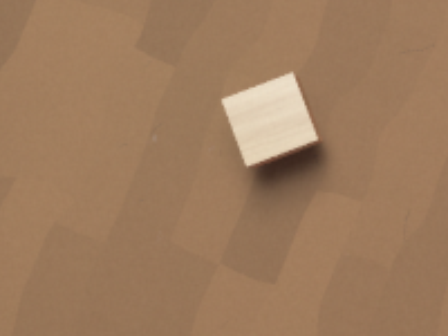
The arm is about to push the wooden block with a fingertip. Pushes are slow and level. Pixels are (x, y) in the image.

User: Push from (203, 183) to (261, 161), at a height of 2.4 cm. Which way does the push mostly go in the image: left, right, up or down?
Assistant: right

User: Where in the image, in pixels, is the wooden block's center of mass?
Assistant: (273, 121)

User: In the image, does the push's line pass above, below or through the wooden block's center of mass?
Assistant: Below it

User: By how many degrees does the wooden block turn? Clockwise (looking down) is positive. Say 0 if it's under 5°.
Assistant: -25
